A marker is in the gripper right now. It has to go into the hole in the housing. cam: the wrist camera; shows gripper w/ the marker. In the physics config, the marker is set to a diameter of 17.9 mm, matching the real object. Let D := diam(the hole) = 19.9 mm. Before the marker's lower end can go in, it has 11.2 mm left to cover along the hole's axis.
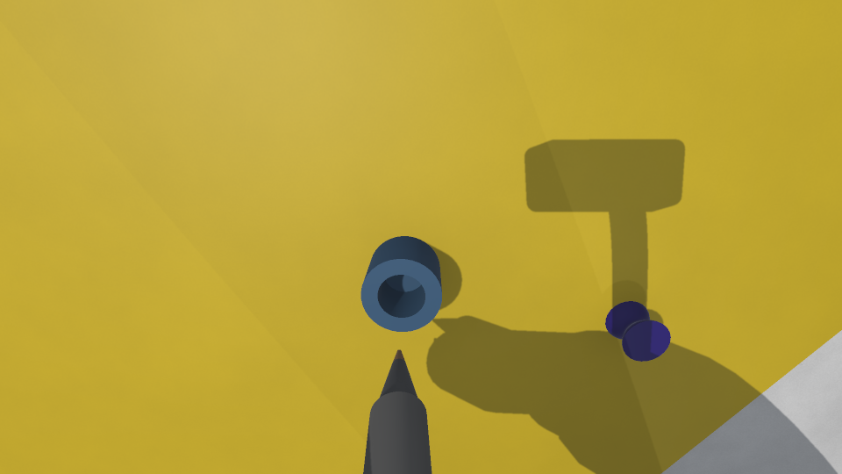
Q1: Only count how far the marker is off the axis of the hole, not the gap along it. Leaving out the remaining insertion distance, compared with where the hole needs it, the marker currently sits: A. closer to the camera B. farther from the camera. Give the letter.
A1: B
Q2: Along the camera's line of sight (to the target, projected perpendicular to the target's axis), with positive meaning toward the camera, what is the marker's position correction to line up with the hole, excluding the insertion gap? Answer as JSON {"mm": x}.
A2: {"mm": 18.7}
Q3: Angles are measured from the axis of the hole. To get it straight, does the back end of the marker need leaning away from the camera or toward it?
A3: Away from the camera
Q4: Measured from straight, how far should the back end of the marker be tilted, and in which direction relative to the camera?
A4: 4°, away from the camera
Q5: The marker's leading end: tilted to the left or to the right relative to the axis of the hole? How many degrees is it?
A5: 3 degrees left
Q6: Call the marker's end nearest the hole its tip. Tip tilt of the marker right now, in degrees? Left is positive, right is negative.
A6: +3°
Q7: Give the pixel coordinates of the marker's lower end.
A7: (399, 351)
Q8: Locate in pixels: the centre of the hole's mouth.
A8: (401, 296)
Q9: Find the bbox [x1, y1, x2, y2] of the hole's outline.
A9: [377, 274, 425, 317]
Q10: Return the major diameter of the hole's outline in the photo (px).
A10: 48
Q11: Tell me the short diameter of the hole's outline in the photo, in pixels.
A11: 43
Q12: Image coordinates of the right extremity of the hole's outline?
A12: (425, 299)
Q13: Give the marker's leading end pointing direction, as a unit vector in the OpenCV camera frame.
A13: [-0.05, -0.27, 0.96]
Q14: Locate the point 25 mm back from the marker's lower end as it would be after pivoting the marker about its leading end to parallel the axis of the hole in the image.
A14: (394, 395)
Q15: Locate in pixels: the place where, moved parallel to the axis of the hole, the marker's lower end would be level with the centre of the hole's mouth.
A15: (400, 335)
